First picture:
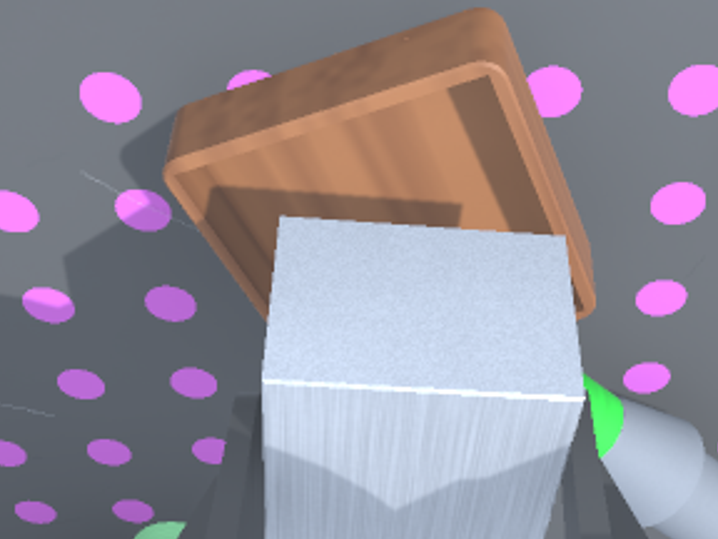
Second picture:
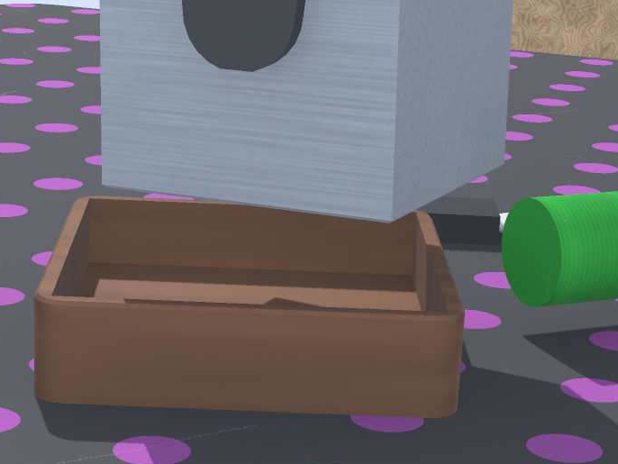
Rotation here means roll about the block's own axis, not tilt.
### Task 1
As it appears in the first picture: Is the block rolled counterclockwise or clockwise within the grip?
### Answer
Clockwise

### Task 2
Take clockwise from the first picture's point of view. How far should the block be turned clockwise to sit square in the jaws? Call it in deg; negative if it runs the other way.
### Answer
-7

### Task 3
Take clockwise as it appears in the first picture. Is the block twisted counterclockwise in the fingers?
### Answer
No

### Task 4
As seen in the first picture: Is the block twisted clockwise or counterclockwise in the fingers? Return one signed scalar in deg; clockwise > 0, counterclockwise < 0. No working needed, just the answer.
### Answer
7
